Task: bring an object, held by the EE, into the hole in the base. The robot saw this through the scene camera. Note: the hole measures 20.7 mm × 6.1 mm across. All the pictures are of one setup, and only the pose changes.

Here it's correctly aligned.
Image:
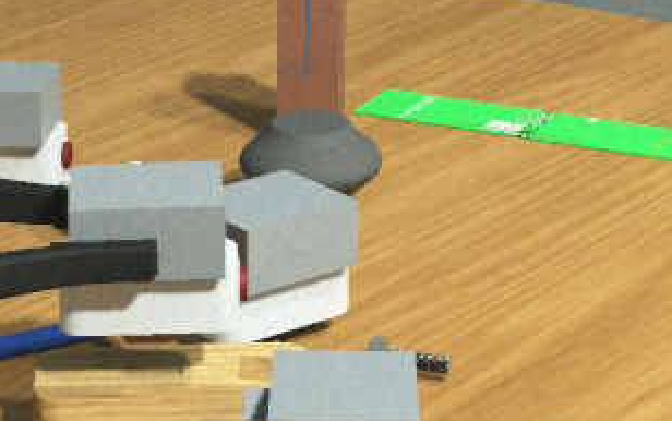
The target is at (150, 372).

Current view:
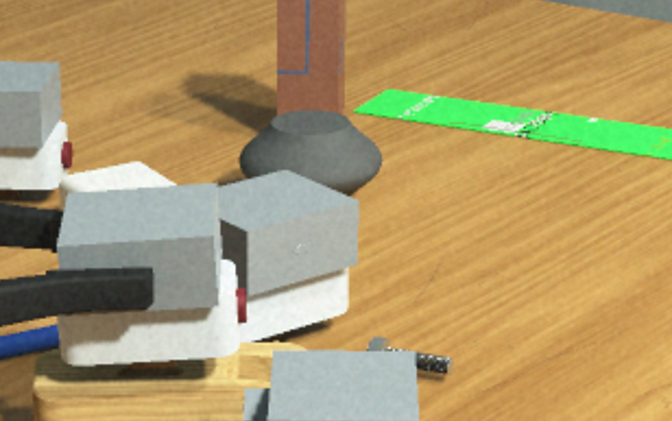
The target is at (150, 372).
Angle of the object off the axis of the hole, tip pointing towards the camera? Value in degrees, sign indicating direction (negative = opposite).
-3

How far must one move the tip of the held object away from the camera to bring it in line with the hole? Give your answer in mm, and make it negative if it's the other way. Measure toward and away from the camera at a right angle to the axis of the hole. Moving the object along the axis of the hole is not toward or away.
1

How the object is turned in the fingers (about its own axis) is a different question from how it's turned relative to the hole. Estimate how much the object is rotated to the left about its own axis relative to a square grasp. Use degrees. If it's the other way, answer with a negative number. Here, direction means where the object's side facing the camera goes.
4
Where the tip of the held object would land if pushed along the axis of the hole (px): (153, 373)
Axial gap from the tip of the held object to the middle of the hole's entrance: 3 mm

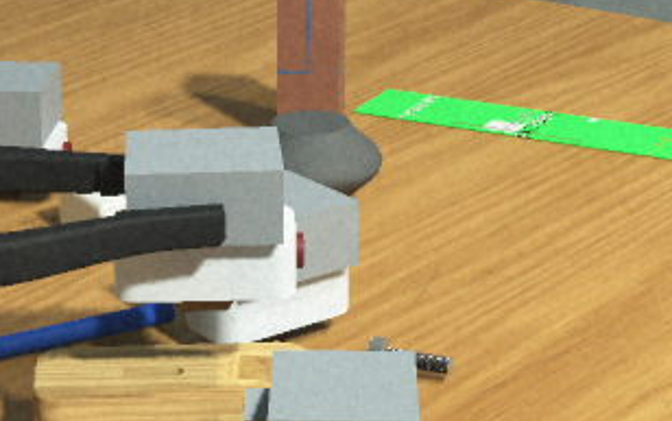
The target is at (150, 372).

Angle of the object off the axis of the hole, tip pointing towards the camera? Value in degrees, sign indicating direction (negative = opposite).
0

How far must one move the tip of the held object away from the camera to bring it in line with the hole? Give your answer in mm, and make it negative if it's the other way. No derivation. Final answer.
1

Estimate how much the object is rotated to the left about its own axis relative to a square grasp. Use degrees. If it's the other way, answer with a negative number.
8
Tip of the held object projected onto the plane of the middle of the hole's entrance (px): (205, 372)
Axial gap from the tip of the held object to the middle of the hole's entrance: 21 mm

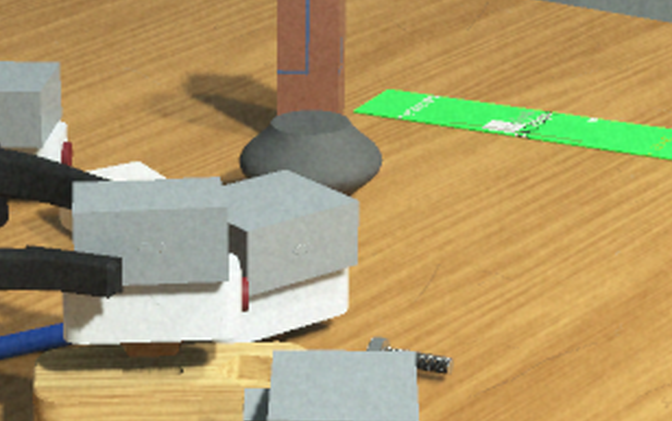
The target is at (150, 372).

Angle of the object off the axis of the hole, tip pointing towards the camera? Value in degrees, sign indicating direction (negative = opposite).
7

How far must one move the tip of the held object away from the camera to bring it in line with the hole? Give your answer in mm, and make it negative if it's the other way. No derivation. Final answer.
-3

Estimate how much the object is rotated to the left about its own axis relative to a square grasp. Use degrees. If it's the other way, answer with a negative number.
-25
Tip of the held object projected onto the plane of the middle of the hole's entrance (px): (152, 368)
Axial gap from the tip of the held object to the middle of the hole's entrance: 5 mm

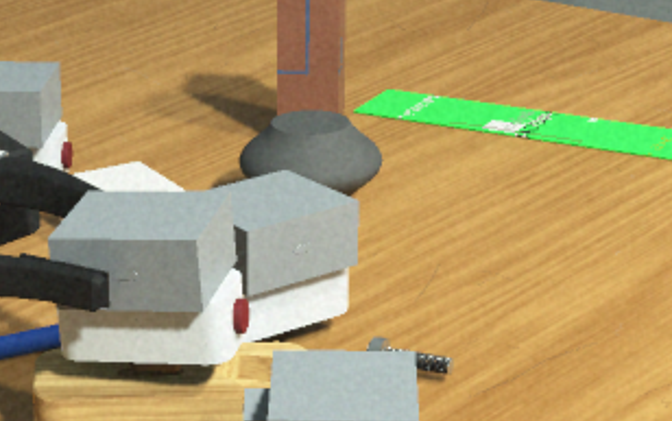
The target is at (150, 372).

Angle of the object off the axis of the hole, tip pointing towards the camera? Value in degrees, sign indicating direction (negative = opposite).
0

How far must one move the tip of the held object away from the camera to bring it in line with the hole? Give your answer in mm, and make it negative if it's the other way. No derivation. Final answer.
1

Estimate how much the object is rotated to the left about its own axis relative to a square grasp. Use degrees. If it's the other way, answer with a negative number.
-15
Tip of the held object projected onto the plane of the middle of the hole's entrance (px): (156, 373)
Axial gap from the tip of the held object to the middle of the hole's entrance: 2 mm

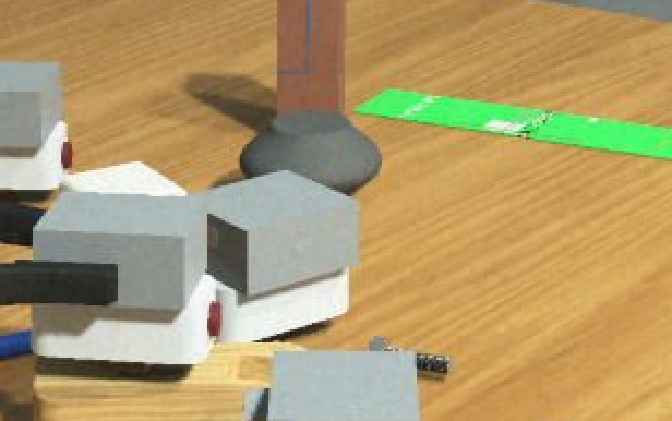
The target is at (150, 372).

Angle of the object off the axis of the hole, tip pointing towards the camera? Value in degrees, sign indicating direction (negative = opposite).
3

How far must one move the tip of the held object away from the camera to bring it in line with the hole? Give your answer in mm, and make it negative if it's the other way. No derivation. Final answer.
-1

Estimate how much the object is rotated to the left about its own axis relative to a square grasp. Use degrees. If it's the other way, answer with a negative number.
0
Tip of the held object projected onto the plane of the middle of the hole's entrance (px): (123, 371)
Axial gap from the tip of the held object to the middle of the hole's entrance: 1 mm
